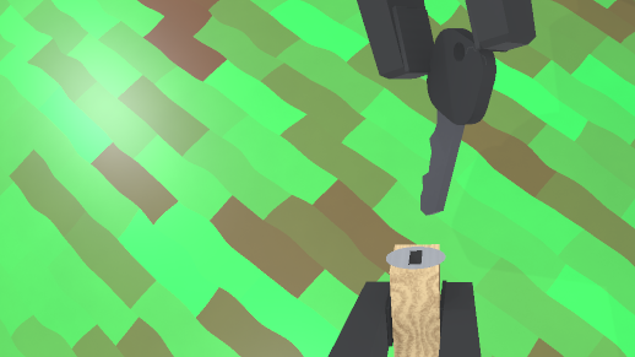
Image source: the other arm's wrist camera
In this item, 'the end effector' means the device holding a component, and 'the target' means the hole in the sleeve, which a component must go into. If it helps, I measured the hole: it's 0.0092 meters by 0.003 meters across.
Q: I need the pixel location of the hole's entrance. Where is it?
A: (415, 257)

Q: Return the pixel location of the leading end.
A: (427, 211)

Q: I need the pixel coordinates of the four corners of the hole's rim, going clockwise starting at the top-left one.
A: (410, 250), (422, 250), (421, 264), (408, 264)

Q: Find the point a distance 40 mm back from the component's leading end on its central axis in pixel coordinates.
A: (465, 50)

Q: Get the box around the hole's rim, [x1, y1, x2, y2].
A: [408, 250, 422, 264]

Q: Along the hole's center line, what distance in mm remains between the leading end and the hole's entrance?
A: 12.2 mm

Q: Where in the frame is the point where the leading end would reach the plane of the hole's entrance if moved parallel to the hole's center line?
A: (428, 261)

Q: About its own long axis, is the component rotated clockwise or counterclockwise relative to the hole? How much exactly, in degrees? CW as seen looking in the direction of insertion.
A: Counterclockwise, 33.9 deg

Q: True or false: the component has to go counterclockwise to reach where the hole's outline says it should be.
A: False.

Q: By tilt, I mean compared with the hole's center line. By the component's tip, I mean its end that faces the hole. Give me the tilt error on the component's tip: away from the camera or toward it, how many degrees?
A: Away from the camera, 16.0°

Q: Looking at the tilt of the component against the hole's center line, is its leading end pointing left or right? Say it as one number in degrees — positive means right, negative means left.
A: -11.8

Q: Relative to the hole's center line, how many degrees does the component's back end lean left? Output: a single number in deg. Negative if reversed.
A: -11.8

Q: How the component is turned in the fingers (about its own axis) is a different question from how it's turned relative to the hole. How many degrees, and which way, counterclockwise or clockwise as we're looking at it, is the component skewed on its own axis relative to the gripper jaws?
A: 27.1 degrees clockwise

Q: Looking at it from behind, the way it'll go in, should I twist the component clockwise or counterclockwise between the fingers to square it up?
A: counterclockwise

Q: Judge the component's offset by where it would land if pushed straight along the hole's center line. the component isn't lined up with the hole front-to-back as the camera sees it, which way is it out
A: forward, toward the camera
